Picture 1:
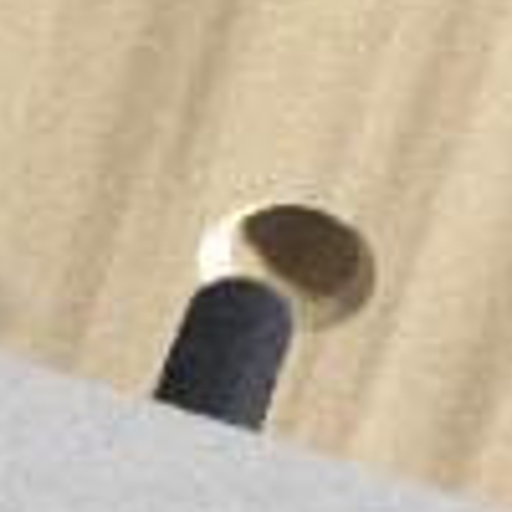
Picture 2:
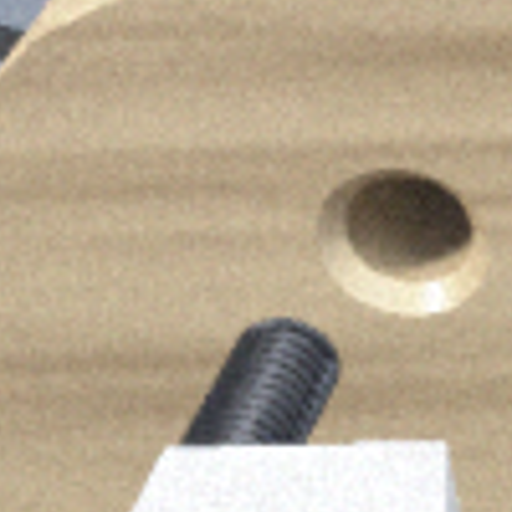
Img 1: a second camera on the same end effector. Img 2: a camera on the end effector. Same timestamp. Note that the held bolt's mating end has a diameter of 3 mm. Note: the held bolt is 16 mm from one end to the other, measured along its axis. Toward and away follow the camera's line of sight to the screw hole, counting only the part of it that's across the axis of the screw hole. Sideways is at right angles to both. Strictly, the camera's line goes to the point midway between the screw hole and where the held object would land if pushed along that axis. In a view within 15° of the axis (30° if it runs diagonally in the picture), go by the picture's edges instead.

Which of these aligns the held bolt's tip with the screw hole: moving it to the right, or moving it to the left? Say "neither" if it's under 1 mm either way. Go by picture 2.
right
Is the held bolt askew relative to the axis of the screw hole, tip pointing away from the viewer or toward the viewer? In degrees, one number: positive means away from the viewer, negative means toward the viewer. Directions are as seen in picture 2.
0
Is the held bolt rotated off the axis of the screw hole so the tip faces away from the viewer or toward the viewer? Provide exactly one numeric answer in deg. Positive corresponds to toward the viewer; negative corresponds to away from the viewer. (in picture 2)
0
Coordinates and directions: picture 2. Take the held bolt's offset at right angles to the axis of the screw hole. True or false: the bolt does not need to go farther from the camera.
True
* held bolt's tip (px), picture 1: [241, 314]
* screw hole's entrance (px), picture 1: [288, 268]
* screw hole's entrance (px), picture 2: [402, 242]
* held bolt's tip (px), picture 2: [288, 360]
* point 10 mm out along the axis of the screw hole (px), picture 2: [289, 463]
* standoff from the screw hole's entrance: 4.4 mm
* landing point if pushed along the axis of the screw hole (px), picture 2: [337, 267]
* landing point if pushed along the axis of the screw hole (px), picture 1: [279, 210]
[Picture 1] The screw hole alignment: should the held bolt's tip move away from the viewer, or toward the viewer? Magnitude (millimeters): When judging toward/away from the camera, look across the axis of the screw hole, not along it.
away, 2.0 mm
